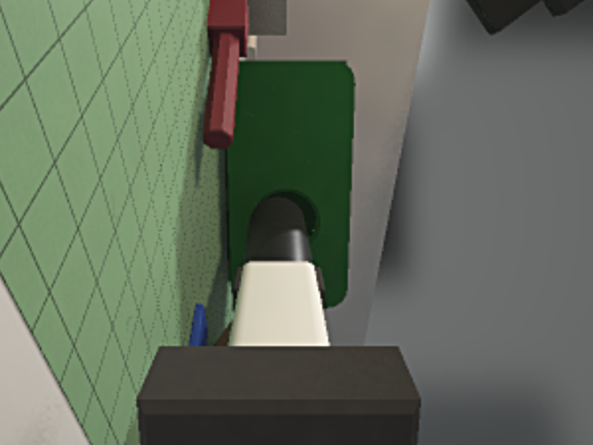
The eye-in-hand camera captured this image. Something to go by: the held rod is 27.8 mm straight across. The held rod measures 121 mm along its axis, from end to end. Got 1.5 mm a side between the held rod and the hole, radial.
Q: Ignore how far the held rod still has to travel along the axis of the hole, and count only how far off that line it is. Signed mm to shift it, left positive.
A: -4.5 mm
